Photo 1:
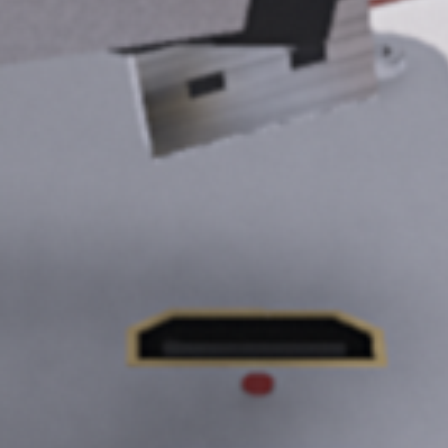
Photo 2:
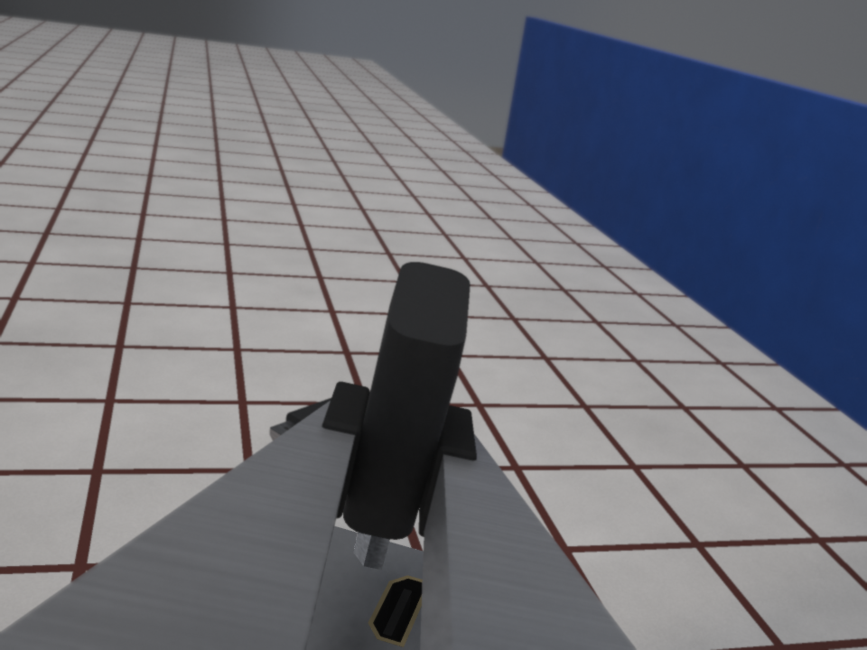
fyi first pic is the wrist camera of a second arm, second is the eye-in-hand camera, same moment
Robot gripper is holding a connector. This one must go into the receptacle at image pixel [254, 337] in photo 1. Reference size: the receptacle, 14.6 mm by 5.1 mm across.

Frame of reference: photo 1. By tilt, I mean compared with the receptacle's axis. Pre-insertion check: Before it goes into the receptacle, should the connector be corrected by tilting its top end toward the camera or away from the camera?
Its top end should be tilted 8° away from the camera.
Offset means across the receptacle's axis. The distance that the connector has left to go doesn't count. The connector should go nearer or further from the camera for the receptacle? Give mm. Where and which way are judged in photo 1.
Nearer, 6 mm.
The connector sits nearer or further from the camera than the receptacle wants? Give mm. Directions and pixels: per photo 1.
Further, 6 mm.
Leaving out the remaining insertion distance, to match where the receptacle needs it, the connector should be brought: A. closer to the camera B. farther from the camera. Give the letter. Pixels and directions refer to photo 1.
A
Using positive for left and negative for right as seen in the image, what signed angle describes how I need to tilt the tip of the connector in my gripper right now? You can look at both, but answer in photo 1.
9°
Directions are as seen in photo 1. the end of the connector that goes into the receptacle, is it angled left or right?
right
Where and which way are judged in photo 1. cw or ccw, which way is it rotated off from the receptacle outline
ccw
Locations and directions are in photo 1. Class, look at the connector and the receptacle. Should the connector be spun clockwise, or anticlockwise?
clockwise
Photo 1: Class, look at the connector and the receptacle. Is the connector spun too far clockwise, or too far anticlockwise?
anticlockwise
